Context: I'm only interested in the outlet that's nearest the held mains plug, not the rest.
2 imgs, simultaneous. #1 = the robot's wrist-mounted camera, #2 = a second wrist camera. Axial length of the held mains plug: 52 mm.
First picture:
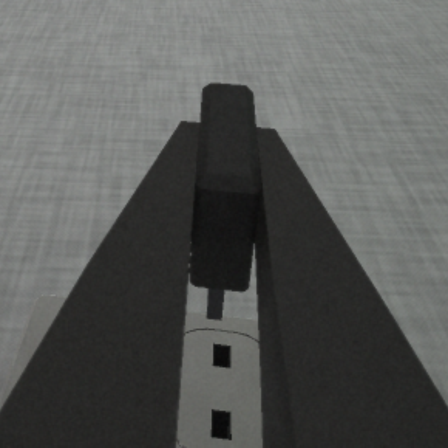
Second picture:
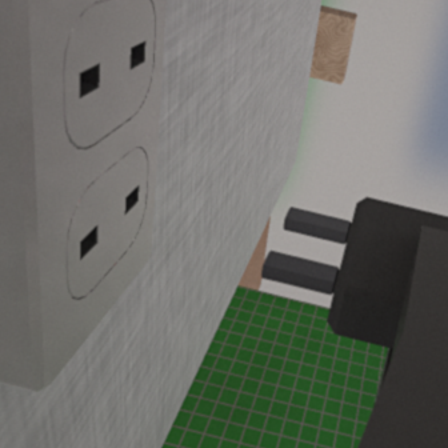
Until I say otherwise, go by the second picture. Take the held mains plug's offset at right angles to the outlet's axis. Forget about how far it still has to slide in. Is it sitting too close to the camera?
Yes
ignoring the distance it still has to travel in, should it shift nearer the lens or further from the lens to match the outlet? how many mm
further from the lens, 1 mm
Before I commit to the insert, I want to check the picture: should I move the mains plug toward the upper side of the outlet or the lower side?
Move it toward the lower side in the picture.
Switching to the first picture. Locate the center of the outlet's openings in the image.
(221, 388)
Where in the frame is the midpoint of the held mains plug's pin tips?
(214, 278)
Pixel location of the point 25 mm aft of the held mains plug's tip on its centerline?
(221, 208)
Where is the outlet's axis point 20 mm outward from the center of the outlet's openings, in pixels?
(226, 343)
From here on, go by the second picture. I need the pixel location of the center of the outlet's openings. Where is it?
(112, 219)
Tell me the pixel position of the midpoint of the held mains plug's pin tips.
(276, 239)
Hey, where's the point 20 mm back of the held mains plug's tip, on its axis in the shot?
(350, 257)
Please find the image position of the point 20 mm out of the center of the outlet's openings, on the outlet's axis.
(185, 237)
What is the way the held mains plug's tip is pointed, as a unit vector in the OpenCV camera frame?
[-0.97, -0.23, 0.03]
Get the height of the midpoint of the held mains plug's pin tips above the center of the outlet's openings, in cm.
4.3
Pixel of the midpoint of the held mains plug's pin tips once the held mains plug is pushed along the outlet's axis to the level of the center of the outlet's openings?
(116, 199)
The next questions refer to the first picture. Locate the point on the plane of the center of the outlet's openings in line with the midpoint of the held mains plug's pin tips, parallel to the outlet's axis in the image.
(205, 380)
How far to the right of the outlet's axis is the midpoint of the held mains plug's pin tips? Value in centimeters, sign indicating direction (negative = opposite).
-0.5
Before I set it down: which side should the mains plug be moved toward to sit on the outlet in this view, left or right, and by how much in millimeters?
Right, 5 millimeters
